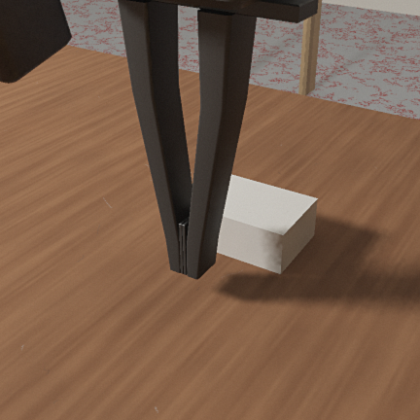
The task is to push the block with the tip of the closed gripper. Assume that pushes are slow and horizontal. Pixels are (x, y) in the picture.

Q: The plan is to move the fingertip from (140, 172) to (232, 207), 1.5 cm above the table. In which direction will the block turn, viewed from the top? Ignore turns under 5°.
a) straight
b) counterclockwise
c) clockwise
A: a
